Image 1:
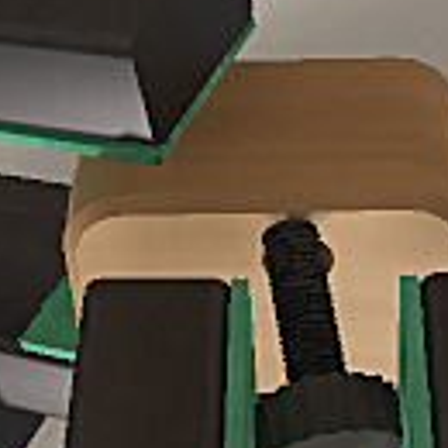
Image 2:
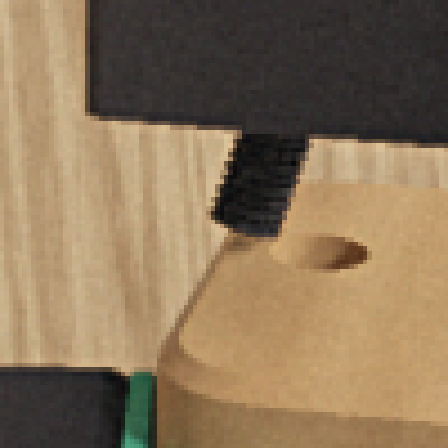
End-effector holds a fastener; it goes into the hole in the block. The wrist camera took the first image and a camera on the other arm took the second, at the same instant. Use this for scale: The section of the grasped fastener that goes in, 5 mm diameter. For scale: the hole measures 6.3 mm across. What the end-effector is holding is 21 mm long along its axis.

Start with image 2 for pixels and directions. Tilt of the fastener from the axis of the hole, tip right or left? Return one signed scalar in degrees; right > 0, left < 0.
-17

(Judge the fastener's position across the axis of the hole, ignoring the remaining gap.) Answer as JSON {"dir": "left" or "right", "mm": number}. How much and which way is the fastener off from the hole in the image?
{"dir": "left", "mm": 4.9}

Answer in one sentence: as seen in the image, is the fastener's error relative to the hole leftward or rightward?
Its error is leftward.
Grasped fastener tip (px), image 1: [289, 232]
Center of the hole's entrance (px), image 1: [298, 260]
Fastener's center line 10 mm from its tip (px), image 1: [309, 337]
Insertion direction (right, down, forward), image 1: [-0.01, -0.59, 0.81]
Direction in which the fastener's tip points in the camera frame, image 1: [-0.17, -0.78, 0.60]
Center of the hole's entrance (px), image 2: [320, 252]
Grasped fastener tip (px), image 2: [242, 226]
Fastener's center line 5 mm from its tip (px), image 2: [268, 152]
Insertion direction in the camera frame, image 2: [-0.05, 0.97, 0.25]
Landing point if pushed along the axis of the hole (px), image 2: [242, 248]
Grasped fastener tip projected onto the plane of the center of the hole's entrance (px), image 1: [289, 220]

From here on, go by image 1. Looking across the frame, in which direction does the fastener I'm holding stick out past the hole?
To the left.

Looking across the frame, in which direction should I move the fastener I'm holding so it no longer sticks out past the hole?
To the right.

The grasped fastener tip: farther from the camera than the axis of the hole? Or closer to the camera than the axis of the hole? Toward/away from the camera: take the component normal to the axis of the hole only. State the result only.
Closer

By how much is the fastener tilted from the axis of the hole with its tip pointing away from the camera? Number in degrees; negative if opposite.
-16

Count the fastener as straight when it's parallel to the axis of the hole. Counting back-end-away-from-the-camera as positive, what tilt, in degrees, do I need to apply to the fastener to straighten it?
-16 degrees
